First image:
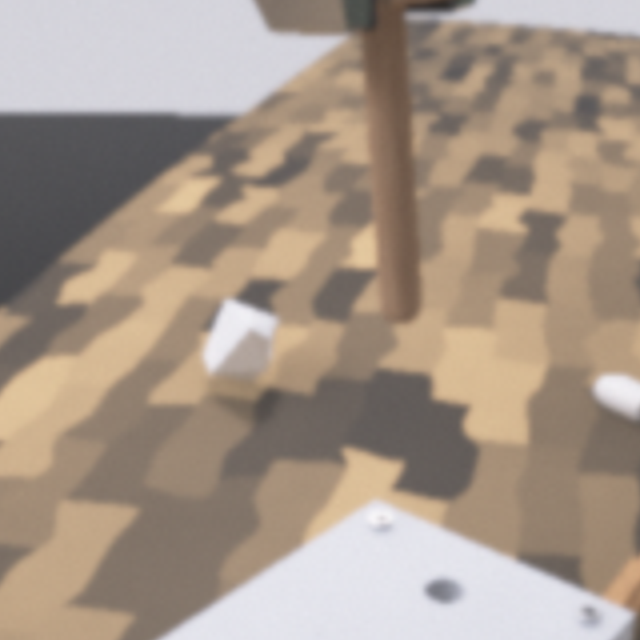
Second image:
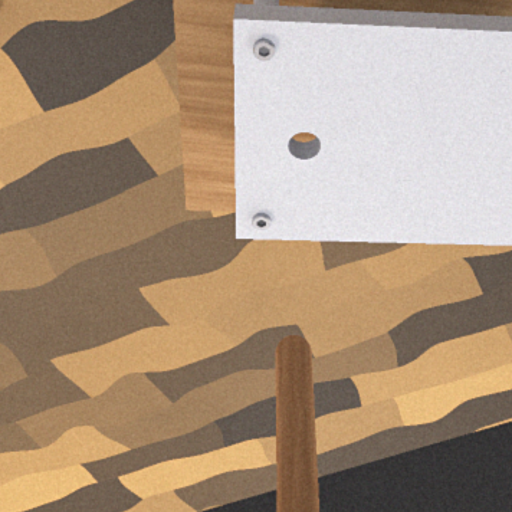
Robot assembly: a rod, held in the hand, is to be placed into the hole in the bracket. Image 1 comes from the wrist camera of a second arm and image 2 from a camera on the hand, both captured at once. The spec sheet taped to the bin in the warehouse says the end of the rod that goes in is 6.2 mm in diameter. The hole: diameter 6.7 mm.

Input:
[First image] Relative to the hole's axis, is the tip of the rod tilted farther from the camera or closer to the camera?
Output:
closer

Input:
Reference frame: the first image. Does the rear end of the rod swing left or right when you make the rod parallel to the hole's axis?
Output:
right

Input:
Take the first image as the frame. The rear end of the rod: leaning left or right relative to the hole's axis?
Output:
left

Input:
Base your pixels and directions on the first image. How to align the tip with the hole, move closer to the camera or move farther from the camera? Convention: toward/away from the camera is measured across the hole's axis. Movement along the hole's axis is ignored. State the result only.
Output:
closer

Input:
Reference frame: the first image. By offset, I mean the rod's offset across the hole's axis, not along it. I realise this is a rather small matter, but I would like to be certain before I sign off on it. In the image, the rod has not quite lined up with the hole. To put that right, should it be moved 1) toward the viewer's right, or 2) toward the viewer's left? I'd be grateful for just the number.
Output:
1

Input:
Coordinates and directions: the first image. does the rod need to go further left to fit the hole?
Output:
no
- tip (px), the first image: (402, 322)
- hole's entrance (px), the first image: (445, 590)
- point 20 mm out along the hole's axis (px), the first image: (451, 481)
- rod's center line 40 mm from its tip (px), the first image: (384, 48)
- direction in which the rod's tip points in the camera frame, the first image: [0.05, 0.87, 0.50]
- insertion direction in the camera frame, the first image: [-0.03, 0.85, 0.53]
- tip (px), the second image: (293, 338)
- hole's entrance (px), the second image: (304, 145)
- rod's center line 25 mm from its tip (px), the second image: (297, 472)
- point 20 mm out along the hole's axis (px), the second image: (306, 208)
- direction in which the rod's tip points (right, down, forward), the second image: [-0.06, -0.72, 0.69]
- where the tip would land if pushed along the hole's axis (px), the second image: (292, 190)
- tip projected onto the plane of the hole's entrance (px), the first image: (395, 558)

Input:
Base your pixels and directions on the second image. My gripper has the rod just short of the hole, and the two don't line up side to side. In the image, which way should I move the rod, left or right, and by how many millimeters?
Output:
Right, 2.6 mm
